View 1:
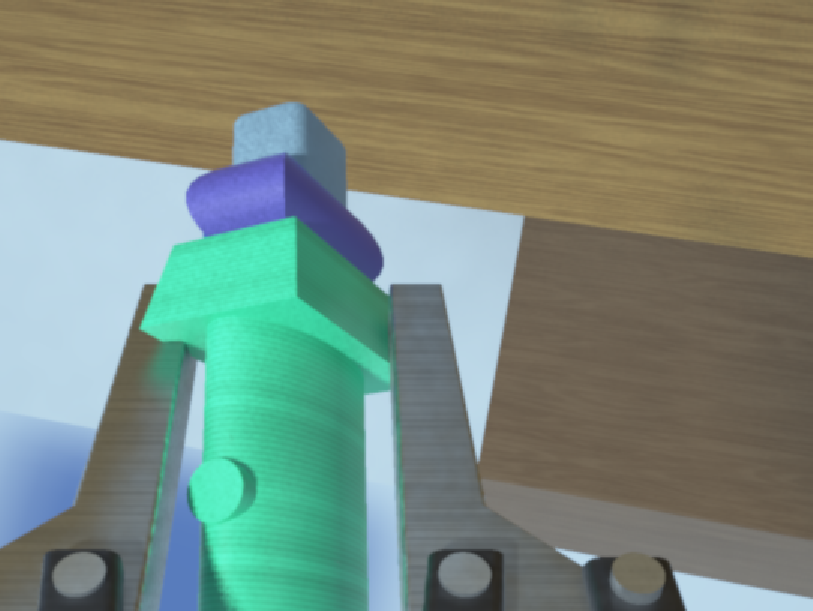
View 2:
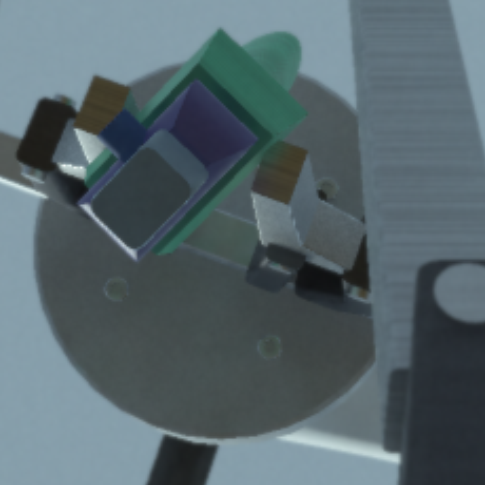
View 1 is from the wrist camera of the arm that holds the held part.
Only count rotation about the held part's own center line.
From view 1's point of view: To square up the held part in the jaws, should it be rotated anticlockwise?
no
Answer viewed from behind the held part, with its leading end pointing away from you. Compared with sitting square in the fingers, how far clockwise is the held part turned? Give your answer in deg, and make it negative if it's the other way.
-26
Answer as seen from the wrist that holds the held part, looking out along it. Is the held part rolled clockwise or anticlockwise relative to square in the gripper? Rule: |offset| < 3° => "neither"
anticlockwise
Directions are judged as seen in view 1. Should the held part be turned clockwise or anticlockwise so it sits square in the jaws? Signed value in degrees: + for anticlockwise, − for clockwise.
-26
